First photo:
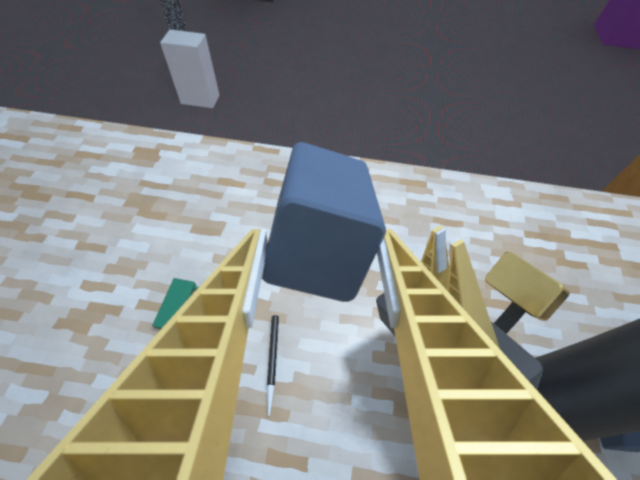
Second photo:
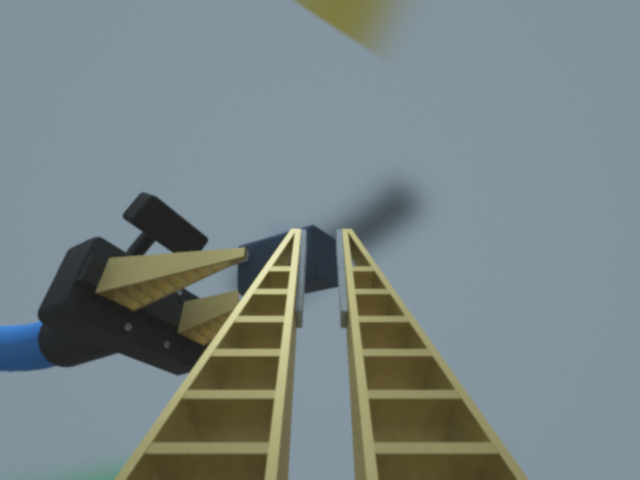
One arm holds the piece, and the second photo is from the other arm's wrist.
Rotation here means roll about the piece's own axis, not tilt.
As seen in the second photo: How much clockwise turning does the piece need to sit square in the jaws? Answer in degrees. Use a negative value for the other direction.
17
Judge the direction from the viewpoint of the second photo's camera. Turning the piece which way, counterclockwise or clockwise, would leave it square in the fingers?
clockwise
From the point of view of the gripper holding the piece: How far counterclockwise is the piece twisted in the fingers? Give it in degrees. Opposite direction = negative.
-17
